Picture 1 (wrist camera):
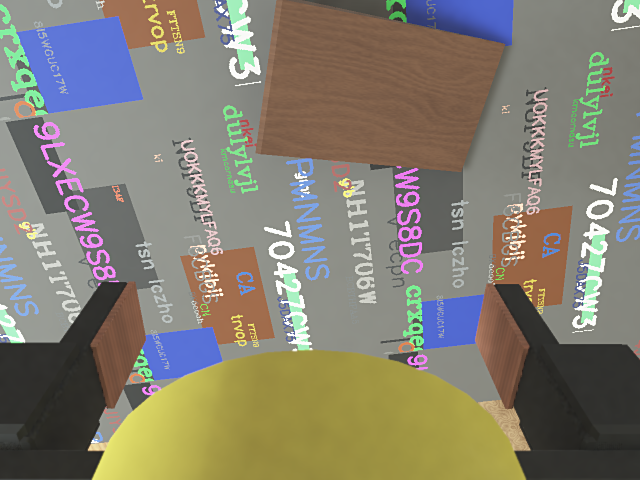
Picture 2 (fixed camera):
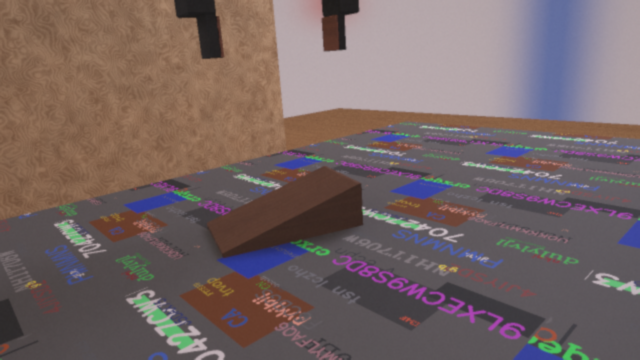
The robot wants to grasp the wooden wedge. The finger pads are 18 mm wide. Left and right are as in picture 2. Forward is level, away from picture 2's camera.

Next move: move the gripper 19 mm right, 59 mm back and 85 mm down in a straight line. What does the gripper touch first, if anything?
Nothing
